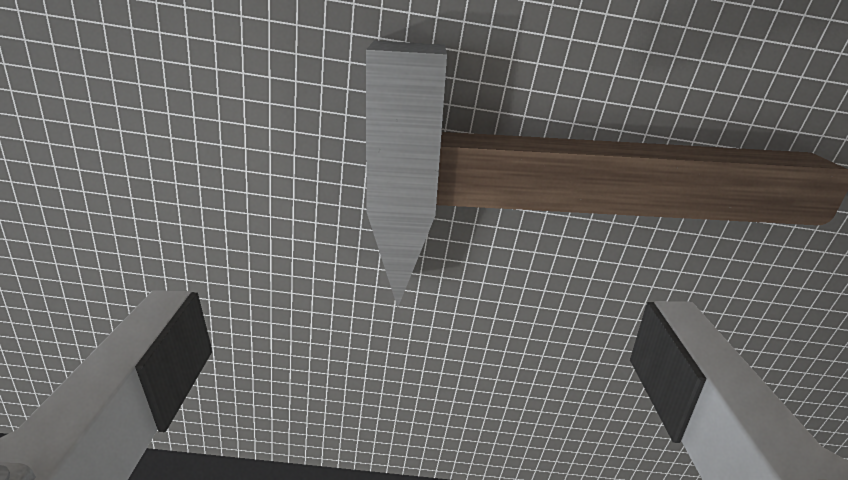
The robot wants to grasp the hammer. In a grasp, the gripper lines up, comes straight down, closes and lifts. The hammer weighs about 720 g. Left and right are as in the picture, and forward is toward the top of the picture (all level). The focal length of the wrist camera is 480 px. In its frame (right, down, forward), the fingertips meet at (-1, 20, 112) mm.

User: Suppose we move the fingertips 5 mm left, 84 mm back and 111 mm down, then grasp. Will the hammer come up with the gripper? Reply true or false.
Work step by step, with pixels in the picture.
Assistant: Open fingertips: (318, 315) and (511, 319)
Their height above the table: 19 mm
Way in: clear.
Between the pads: nothing. They close 5 mm to the side of it.
Answer: false

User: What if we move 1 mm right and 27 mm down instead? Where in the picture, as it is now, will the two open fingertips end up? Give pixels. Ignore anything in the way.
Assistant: (250, 261) and (605, 269)

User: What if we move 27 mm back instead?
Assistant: (228, 404) and (615, 412)

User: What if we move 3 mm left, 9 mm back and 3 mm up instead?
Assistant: (196, 359) and (621, 368)
